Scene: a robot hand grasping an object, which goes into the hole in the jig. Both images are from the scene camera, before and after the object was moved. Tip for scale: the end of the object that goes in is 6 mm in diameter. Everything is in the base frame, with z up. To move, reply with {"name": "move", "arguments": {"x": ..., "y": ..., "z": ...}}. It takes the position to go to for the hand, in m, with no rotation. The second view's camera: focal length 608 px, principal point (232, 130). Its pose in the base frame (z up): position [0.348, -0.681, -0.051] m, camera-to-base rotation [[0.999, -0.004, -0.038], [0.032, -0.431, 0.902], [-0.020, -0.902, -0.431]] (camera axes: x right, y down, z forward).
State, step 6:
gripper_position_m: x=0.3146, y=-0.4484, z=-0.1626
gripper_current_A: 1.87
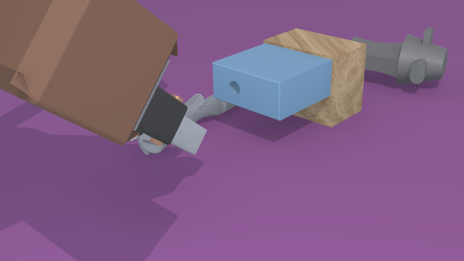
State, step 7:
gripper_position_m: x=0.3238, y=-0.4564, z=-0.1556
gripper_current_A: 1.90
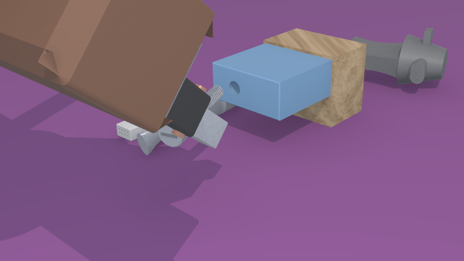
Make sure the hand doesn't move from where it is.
{"name": "move", "arguments": {"x": 0.3238, "y": -0.4564, "z": -0.1556}}
